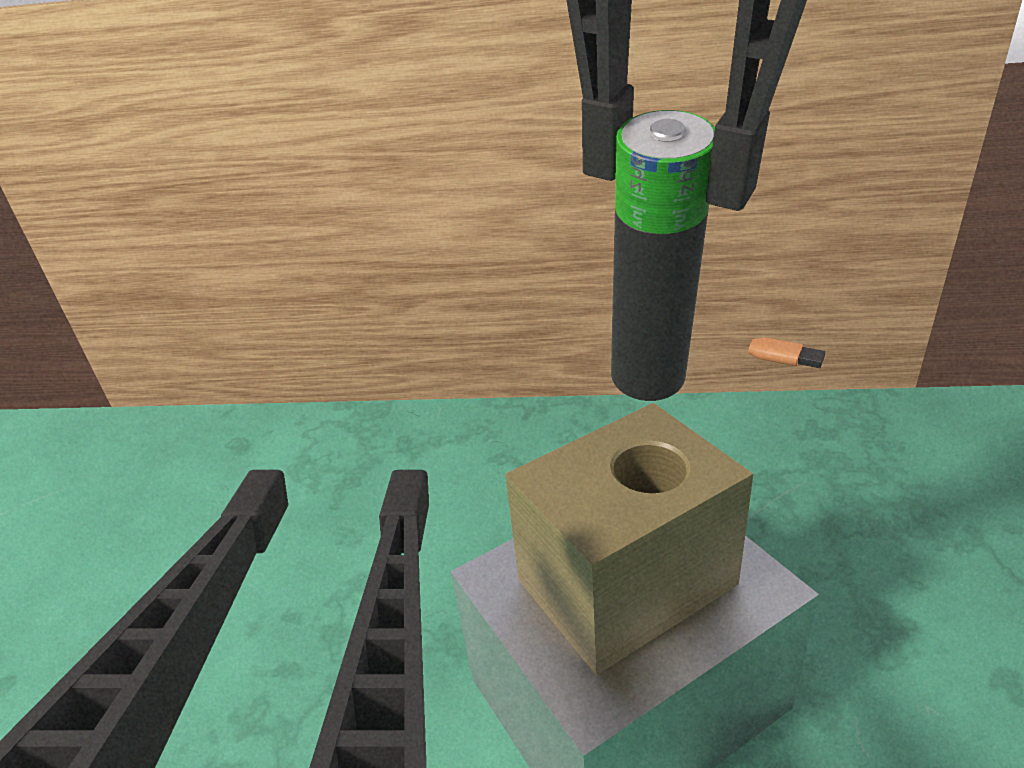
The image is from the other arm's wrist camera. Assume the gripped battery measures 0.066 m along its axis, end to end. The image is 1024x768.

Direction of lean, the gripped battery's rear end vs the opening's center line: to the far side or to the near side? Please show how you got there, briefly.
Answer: If it were straight, the gripped battery would be seen about 55° from end-on
It's seen about 43° from end-on
Its rear end leans 55 - 43 = 12° to the near side, so its tip points to the far side
Final answer: Near side
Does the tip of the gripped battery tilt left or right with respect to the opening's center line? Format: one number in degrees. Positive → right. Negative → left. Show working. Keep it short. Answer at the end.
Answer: Tip at [648, 374]
50 mm back along its center line: [661, 203]
If it were straight, that would be at [651, 177]
The difference has a component of 10.1 px right
At about 5.01 px/mm, that's 10.1 / 5.01 = 2.0 mm
Its rear end leans asin(2.0 / 50) = 2° that way, so its tip points left
Final answer: -2
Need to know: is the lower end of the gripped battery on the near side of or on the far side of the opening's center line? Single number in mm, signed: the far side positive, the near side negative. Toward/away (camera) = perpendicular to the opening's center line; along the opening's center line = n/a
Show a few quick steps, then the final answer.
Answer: Tip at [648, 374], opening at [649, 465]
Gap along the axis ≈ 30.1 mm
Pushed straight in, it lands at [646, 465]
Its miss has a component of 0.3 px to the far side
Scale that way ≈ 2.46 px/mm
Offset = 0.3 / 2.46 = 0.1 mm
Final answer: +0.1
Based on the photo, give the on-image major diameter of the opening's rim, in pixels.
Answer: 73
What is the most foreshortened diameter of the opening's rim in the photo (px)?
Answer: 48
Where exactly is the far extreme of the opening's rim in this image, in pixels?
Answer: [650, 442]
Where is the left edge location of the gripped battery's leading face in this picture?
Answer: [611, 372]
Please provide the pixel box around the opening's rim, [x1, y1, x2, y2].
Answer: [613, 442, 686, 490]
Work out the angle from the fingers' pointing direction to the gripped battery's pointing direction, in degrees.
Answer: 0
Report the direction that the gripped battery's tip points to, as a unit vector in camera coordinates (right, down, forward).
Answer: [0.08, 0.67, 0.74]
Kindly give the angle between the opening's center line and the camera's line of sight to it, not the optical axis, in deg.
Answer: 48
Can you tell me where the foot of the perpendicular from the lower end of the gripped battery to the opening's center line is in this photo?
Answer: [652, 374]
